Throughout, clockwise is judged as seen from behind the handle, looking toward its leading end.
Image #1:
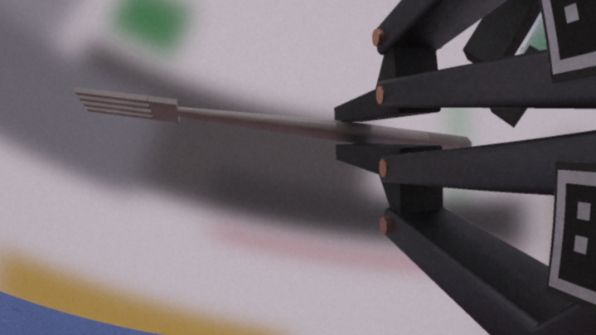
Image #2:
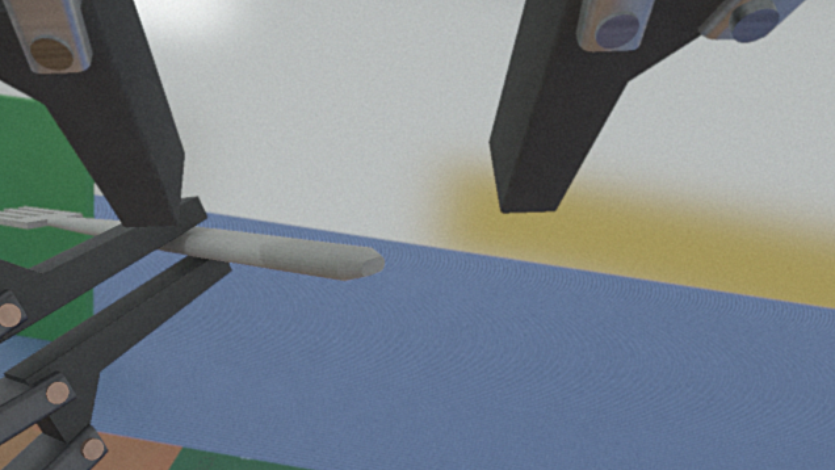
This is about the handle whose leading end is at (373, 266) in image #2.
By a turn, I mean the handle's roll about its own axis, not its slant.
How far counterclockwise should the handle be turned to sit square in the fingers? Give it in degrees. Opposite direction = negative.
-18
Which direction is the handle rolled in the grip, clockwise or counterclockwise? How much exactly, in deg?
Counterclockwise, 18 deg
